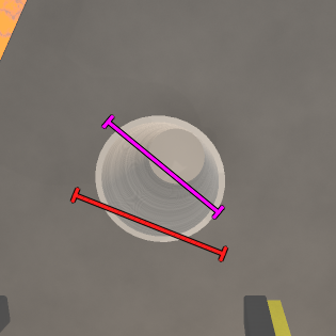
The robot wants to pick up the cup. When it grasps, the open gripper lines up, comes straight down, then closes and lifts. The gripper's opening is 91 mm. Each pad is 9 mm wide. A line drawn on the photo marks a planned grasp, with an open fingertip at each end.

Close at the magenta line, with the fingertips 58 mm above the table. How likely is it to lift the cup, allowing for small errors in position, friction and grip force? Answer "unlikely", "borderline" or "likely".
likely
